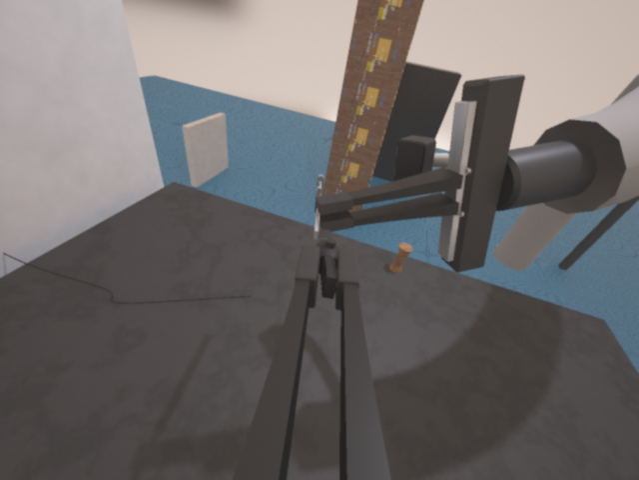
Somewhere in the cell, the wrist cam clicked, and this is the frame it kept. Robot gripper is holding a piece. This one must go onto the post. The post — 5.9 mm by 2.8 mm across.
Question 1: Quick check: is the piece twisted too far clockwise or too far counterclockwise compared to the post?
clockwise
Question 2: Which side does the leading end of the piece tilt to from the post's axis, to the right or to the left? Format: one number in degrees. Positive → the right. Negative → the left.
-3
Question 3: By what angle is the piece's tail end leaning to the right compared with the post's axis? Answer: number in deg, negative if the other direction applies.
+3
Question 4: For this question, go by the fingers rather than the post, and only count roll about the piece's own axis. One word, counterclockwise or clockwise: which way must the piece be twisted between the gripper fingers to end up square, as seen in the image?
counterclockwise
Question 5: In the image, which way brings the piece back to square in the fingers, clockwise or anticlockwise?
anticlockwise
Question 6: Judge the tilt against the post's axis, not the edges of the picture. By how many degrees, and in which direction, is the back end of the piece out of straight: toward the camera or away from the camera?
7°, toward the camera
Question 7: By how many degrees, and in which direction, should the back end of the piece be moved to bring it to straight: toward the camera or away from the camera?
7°, away from the camera
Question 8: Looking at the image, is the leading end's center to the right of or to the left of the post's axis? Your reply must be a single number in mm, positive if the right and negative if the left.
+4.4
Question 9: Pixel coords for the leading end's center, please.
(323, 236)
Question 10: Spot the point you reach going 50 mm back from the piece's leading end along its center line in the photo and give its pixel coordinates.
(328, 275)
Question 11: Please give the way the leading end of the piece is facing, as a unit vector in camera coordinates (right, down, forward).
[-0.04, -0.36, 0.93]
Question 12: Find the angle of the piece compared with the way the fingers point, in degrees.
12°
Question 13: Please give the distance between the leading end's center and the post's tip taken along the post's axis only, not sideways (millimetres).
1.8 mm
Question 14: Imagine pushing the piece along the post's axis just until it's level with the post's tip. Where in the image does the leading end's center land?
(323, 235)
